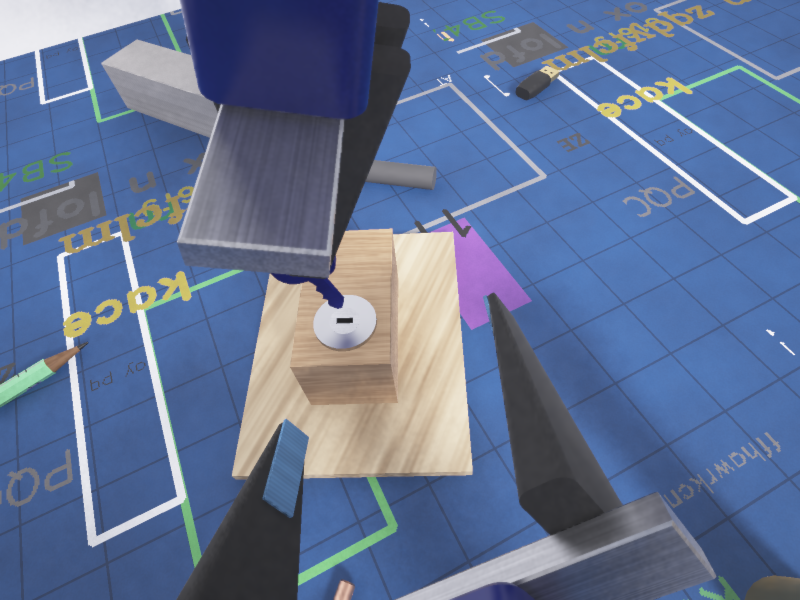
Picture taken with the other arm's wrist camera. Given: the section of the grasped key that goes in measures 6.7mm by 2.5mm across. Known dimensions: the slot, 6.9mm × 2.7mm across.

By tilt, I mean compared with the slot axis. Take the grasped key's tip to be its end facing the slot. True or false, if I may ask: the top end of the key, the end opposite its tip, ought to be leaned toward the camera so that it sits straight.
True
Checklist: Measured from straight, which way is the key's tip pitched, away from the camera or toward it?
The tip is pitched 8.4° toward the camera.
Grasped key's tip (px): (340, 305)
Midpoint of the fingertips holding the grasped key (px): (309, 264)
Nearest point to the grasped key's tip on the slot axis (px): (340, 305)
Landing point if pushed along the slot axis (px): (344, 320)
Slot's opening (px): (344, 320)
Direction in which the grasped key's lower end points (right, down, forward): [0.40, 0.55, 0.73]
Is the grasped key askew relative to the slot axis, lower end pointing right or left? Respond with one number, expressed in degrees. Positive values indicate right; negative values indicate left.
17.8
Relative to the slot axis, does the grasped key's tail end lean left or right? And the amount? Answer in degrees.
Left, 17.8°
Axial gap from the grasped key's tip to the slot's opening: 0.0111 m
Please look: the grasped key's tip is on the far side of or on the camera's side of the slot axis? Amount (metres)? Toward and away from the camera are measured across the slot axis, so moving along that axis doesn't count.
Camera's side, 0.0001 m
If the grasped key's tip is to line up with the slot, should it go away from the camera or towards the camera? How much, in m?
Away, 0.0001 m
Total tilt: 19.6°
